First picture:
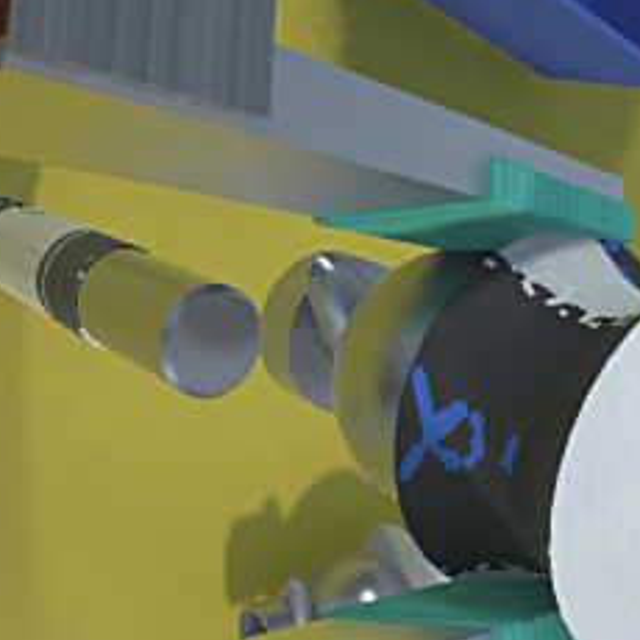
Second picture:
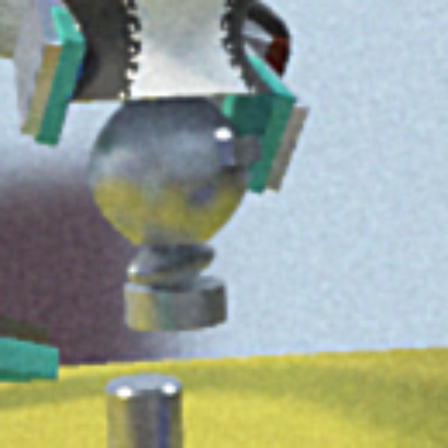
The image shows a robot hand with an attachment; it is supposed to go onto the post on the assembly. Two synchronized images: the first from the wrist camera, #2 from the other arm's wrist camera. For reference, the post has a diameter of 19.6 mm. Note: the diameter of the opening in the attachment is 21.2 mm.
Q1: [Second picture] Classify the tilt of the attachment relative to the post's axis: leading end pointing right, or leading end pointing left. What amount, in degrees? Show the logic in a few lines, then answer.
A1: Leading end at (177, 320)
50 mm back along its center line: (165, 110)
If it were straight, that would be at (168, 110)
The difference has a component of 2.9 px left
At about 4.35 px/mm, that's 2.9 / 4.35 = 0.7 mm
Its back end leans asin(0.7 / 50) = 1° that way, so its leading end points right
Final answer: Right, 1°
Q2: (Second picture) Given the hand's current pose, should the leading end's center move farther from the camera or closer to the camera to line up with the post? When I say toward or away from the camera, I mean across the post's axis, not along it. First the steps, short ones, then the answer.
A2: The second picture: leading end at (177, 320), post at (143, 381)
The first picture: leading end at (322, 324), post at (215, 343)
Let g be the gap along the axis, d the offset away from the second picture's camera, and s the offset to the right in the second picture
s ≈ 8.9 mm
In the second picture it looks 14.1 mm out along the axis: 0.98 g + 0.22 d = 14.1
In the first picture it looks 14.4 mm out along the axis: 0.48 g - 0.87 d - 0.11 s = 14.4
Solving: g = 16.3 mm, d = -8.7 mm
Final answer: Farther
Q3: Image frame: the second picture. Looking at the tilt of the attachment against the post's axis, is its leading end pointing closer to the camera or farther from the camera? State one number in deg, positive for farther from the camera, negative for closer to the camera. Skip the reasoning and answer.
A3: 3
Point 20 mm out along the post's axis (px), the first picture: (271, 370)
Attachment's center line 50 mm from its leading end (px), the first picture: (530, 409)
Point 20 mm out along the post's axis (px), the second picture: (139, 302)
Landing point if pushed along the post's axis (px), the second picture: (179, 388)
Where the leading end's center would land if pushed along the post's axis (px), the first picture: (273, 305)
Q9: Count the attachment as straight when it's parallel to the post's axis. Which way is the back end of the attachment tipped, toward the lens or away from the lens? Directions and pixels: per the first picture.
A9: Away from the lens
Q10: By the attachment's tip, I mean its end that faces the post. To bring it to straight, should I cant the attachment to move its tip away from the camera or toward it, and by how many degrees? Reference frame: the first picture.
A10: Tip away from the camera, 3°
